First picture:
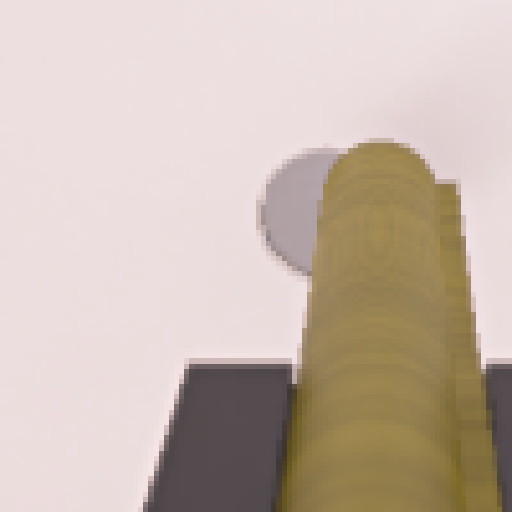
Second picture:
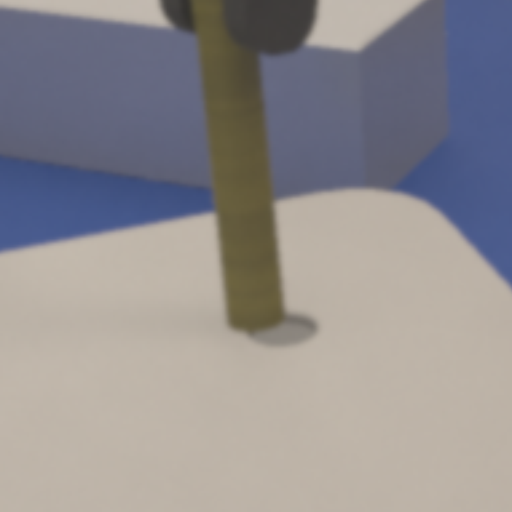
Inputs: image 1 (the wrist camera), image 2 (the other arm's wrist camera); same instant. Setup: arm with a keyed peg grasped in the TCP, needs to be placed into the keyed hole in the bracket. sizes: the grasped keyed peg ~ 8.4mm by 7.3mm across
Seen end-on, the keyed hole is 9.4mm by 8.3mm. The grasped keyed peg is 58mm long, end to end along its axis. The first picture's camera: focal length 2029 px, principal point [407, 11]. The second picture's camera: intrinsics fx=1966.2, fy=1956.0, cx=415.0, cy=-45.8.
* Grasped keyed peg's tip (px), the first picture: [380, 197]
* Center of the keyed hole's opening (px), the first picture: [326, 217]
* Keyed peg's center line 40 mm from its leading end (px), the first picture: [375, 431]
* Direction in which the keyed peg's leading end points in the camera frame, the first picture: [-0.01, -0.16, 0.99]
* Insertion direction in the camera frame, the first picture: [0.06, -0.15, 0.99]
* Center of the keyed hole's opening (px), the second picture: [283, 328]
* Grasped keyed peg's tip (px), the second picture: [256, 319]
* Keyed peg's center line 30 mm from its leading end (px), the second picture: [232, 87]
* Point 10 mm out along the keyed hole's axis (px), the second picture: [278, 254]
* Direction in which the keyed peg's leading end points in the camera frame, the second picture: [0.07, 0.97, 0.25]
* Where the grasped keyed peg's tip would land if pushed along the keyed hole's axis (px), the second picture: [256, 323]
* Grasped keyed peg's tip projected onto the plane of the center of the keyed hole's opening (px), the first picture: [381, 195]
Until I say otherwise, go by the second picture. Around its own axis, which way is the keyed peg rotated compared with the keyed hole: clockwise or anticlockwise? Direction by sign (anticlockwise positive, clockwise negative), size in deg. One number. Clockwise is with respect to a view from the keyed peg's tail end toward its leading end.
+23.1
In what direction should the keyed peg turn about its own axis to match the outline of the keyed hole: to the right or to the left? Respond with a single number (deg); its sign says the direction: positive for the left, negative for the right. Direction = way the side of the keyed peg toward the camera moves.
+23.1
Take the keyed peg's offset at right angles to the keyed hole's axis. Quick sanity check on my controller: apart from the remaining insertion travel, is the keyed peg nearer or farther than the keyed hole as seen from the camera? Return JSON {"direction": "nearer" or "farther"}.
{"direction": "farther"}
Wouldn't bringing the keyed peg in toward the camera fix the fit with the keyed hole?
Yes
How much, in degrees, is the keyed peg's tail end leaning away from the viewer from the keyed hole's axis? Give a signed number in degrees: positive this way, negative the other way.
+3.5
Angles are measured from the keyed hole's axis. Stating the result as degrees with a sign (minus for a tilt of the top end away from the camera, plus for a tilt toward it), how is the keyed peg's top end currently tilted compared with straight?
-3.5°
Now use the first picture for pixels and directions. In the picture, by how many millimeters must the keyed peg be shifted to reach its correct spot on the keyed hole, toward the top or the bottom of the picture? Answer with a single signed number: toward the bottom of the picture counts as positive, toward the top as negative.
+1.4 mm
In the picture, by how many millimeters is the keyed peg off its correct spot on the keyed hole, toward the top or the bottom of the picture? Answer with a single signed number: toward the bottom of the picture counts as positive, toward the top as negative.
-1.4 mm
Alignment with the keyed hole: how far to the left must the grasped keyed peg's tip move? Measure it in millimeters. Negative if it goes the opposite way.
+3.4
